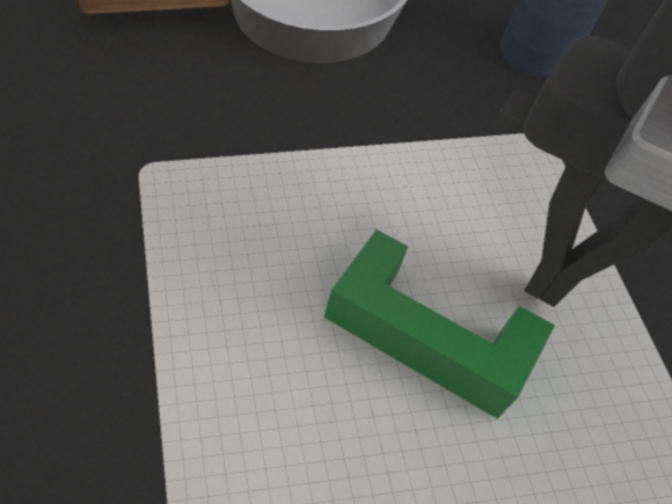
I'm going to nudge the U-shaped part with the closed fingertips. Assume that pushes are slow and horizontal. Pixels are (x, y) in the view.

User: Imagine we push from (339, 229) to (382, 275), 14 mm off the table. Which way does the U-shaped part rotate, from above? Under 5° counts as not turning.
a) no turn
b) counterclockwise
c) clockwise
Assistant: a
